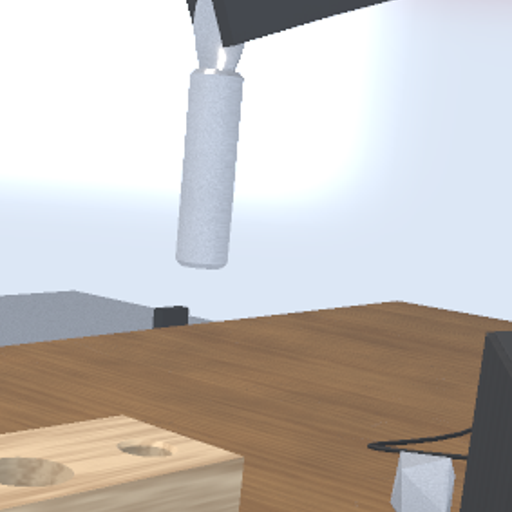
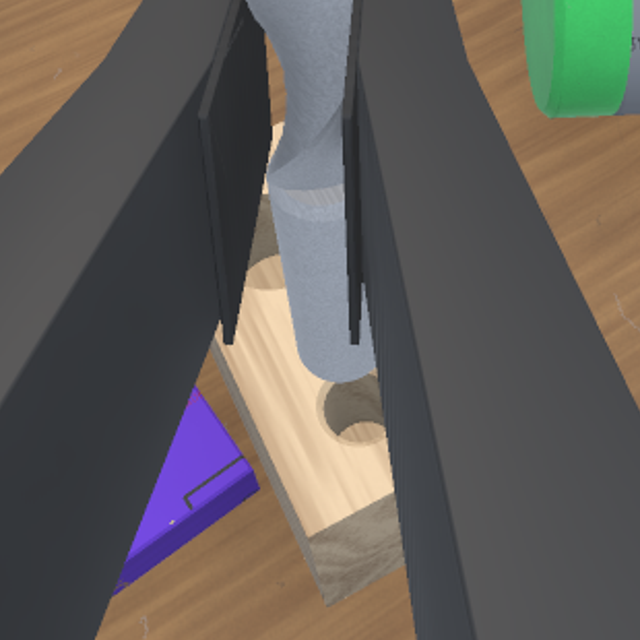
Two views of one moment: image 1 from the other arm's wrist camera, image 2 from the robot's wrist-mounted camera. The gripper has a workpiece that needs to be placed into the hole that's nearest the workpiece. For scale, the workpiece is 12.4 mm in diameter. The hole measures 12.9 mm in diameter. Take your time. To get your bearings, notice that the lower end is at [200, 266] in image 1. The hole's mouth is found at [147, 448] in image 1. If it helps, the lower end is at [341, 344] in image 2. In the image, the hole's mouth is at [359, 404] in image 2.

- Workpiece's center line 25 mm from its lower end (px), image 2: [331, 254]
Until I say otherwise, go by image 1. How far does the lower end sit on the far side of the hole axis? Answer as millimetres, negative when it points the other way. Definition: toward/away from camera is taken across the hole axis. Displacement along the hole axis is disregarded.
3.0
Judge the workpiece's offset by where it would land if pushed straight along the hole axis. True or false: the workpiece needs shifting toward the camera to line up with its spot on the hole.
True
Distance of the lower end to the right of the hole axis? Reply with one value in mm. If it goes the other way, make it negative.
9.3
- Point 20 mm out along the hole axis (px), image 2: [353, 355]
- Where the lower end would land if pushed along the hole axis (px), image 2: [357, 459]
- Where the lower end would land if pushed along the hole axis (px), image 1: [184, 447]
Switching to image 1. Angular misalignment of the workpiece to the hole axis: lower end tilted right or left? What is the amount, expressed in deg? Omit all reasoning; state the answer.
0.3° right
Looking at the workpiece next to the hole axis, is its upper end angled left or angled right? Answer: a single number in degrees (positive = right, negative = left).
-0.3
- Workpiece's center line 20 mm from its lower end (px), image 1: [208, 179]
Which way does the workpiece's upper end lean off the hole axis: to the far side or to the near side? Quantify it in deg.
0.6° to the far side
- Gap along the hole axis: 45.0 mm
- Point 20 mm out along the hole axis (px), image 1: [153, 368]
